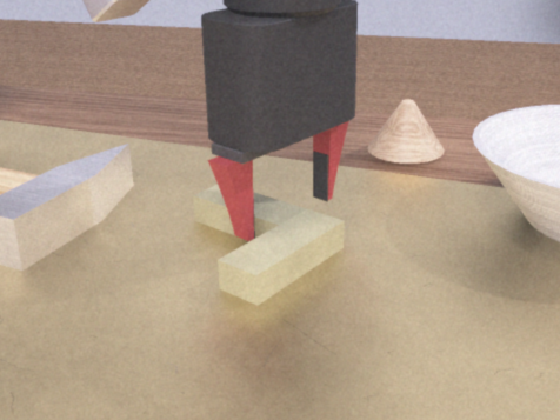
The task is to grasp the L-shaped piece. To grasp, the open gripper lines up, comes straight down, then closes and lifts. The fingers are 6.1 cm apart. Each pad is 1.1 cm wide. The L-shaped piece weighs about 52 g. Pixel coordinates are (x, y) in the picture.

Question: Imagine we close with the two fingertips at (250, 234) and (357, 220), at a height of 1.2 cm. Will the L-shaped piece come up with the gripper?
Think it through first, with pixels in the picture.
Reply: Way in: clear.
The fingers overlap it by 0.5 cm from their tips.
Width at the pads: 3.8 cm
Once gripped, the pads press on it about 25° from head-on.
Weight: about 52 g
Center of mass: (266, 234), 1.8 cm horizontally from the middle of where it's gripped
The pads can hold that.
Answer: Yes
